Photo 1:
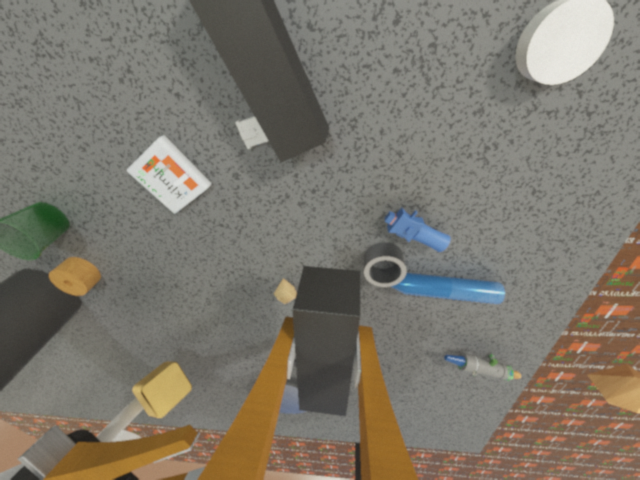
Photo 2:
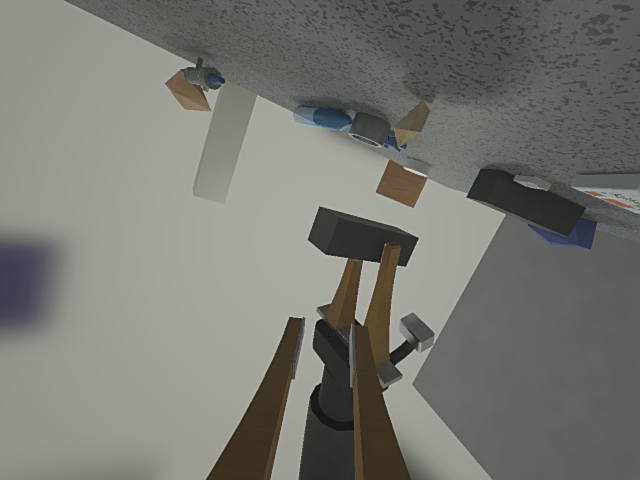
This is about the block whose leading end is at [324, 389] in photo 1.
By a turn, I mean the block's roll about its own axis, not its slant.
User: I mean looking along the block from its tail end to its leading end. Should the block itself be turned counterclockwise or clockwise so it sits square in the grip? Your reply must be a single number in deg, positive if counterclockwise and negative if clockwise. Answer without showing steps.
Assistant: 1
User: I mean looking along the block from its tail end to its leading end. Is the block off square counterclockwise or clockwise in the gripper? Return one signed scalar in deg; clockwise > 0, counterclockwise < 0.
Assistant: 1
